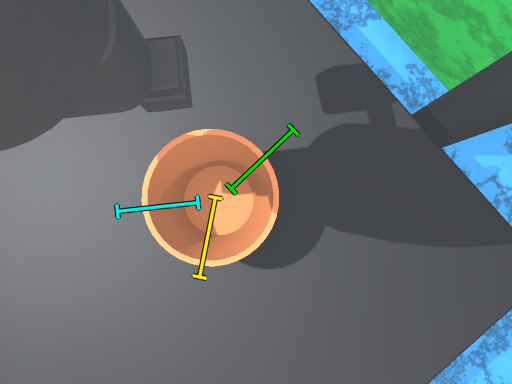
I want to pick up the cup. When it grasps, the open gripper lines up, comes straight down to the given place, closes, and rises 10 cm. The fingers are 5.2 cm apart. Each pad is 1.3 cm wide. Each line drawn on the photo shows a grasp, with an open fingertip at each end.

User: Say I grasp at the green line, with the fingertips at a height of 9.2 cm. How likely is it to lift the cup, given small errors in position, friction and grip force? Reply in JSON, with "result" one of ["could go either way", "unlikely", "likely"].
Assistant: {"result": "unlikely"}
